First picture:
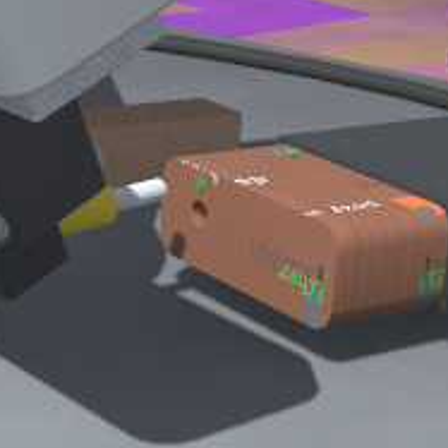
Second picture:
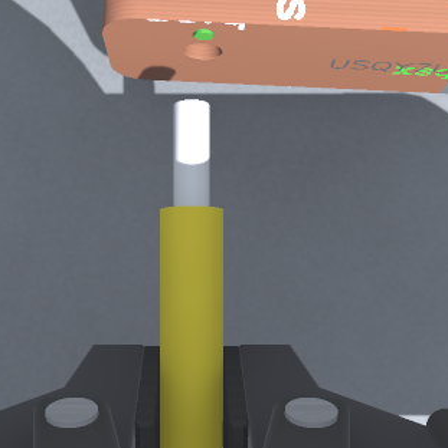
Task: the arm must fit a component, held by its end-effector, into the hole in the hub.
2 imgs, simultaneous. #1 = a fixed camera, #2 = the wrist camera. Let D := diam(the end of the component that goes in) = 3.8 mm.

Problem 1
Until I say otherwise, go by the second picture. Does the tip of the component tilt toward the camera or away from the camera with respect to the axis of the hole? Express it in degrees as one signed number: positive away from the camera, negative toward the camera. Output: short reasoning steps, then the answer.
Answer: If it were straight, the component would be seen about 71° from end-on
It's seen about 76° from end-on
Its back end leans 76 - 71 = 5° away from the camera, so its tip points toward the camera
Answer: -5

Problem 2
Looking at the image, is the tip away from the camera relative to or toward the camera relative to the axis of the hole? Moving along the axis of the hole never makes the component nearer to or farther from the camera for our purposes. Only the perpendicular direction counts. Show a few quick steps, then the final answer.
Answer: The second picture: tip at (191, 104), hole at (202, 51)
The first picture: tip at (160, 189), hole at (199, 213)
Let g be the gap along the axis, d the offset away from the second picture's camera, and s the offset to the right in the second picture
s ≈ -1.0 mm
In the second picture it looks 5.3 mm out along the axis: 0.93 g + 0.37 d = 5.3
In the first picture it looks -4.8 mm across the axis (down is positive): 0.93 d + 0.36 s = -4.8
Solving: g = 7.6 mm, d = -4.8 mm
Answer: Toward
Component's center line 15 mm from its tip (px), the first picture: (86, 207)
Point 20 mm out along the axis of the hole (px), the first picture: (99, 227)
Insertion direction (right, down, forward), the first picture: [0.79, -0.19, 0.59]
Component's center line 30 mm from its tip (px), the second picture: (191, 383)
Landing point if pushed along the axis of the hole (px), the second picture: (194, 33)
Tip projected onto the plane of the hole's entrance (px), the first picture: (197, 184)
